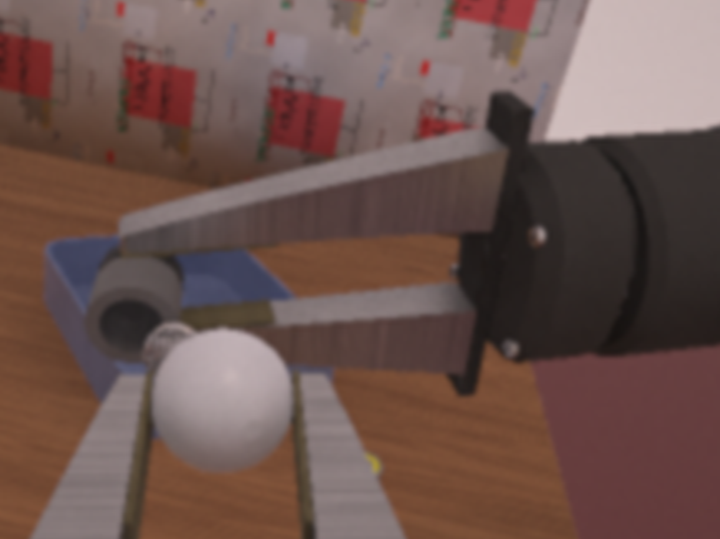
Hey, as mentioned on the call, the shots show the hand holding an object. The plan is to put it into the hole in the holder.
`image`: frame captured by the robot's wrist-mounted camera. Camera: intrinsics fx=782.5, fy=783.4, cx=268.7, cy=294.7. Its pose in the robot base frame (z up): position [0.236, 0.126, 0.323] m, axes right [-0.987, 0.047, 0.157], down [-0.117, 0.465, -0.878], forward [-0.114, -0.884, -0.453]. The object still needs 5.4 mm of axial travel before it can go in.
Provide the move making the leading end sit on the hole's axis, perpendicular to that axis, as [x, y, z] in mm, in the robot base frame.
[9.7, 0.1, 1.5]
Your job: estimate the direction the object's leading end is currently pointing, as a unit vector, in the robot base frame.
[0.37, -0.90, -0.22]
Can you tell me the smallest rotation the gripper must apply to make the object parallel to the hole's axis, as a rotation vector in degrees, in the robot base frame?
[-18, -2, -22]
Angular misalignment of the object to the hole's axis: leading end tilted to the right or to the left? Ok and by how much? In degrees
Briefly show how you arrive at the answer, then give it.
Leading end at (170, 349)
30 mm back along its center line: (220, 398)
If it were straight, that would be at (159, 439)
The difference has a component of 53.5 px to the right
At about 4.97 px/mm, that's 53.5 / 4.97 = 10.8 mm
Its rear end leans asin(10.8 / 30) = 21° that way, so its leading end points to the left
Final answer: Left, 21°
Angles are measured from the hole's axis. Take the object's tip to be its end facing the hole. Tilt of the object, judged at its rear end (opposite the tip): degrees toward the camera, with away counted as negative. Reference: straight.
20°
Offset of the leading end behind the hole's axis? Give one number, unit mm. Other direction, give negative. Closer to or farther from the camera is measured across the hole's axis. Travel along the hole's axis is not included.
+1.1
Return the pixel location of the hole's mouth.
(131, 326)
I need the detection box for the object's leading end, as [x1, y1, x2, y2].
[142, 322, 197, 376]
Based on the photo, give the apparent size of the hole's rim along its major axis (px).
66 px
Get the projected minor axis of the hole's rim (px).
53 px
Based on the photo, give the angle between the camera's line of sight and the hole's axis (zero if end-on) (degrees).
36°
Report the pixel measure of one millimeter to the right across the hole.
4.3
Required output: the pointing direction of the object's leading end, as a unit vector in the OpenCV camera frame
[-0.45, -0.27, 0.85]
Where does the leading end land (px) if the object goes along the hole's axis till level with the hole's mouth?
(172, 336)
